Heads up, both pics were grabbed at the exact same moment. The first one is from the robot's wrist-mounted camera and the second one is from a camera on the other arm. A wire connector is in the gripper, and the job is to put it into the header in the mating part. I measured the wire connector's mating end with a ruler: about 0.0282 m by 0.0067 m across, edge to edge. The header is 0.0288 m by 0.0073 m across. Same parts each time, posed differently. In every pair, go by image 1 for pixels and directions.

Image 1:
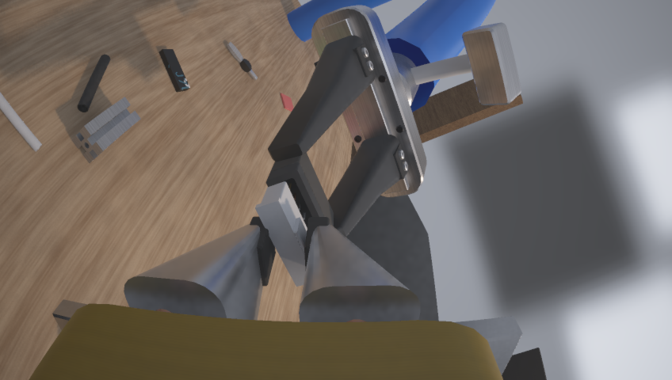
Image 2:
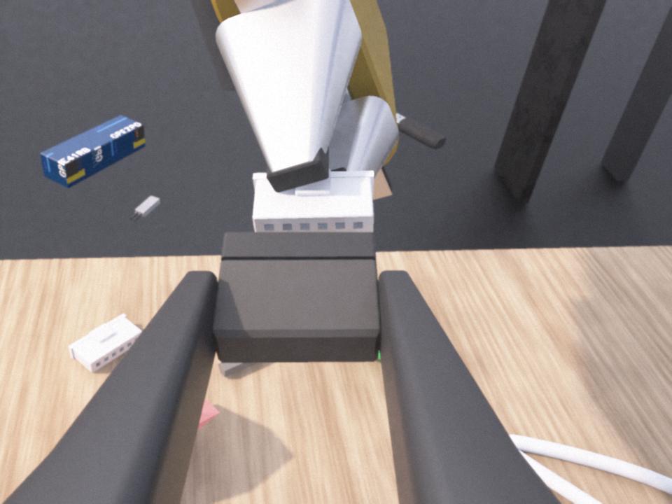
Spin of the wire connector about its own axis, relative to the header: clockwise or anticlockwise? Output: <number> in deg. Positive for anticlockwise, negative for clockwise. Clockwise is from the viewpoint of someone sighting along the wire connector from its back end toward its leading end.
-2
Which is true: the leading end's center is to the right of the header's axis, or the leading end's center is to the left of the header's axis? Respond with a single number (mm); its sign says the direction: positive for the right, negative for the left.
-2.2
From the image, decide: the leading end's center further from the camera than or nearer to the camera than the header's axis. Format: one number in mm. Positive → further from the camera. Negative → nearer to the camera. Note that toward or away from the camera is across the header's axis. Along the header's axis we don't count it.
-2.1
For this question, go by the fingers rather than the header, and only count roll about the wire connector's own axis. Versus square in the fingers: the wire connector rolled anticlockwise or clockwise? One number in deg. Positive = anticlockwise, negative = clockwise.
19
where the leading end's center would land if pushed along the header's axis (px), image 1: [295, 209]
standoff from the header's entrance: 7.7 mm

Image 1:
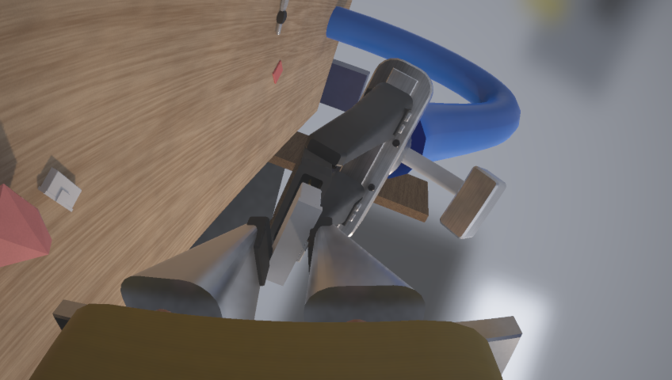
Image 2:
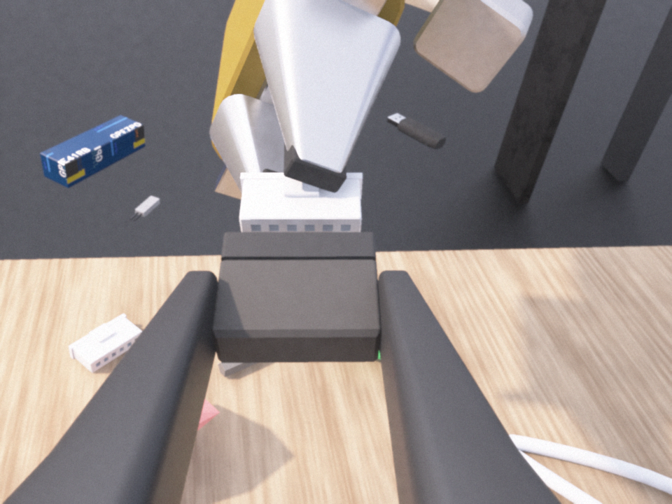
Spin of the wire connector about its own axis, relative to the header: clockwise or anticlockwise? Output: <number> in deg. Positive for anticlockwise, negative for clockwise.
0
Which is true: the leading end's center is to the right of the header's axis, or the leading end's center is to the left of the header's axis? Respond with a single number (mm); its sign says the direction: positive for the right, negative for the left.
-0.1
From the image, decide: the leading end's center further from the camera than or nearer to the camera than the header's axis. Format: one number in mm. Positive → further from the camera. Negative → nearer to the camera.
0.0
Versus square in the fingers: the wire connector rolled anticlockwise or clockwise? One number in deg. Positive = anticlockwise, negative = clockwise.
-26
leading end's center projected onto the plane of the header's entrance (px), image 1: [296, 212]
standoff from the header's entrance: 6.6 mm

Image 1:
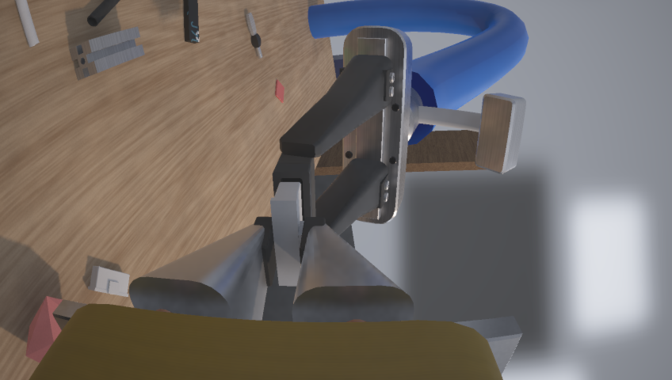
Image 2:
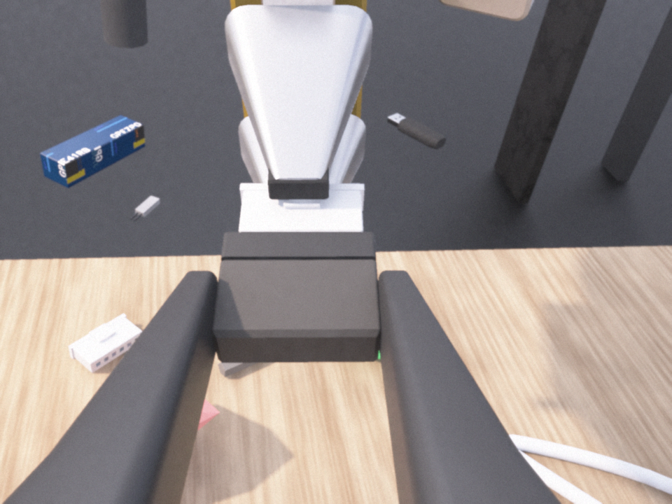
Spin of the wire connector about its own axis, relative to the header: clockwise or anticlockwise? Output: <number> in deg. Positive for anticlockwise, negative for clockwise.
0
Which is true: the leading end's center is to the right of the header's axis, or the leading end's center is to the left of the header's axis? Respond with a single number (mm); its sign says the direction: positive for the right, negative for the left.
-0.1
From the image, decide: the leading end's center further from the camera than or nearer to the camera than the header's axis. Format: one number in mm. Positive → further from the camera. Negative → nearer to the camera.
-0.2
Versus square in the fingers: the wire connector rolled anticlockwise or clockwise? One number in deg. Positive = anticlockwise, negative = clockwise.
0
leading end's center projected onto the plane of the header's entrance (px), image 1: [293, 217]
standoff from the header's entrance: 2.7 mm

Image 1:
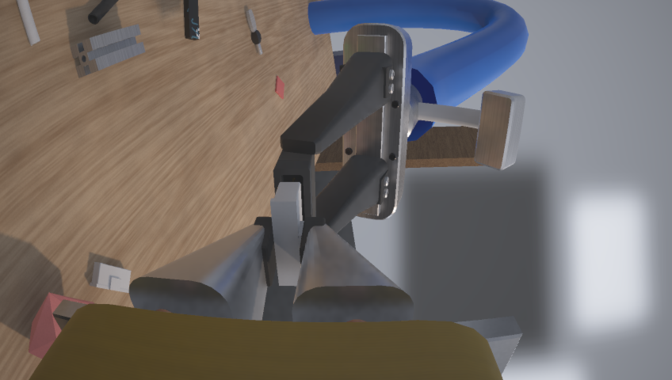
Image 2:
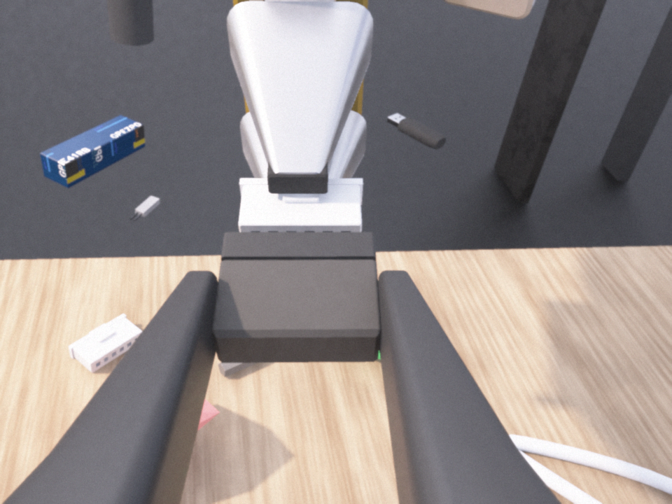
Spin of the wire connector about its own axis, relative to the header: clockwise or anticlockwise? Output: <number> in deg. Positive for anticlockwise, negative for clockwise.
0
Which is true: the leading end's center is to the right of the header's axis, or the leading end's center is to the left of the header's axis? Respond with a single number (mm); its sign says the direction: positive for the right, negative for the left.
0.0
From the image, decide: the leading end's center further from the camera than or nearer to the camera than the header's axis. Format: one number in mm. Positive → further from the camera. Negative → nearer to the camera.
0.0
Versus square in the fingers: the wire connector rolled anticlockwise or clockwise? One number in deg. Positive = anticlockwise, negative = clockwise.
0
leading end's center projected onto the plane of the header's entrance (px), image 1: [293, 214]
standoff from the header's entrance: 4.6 mm
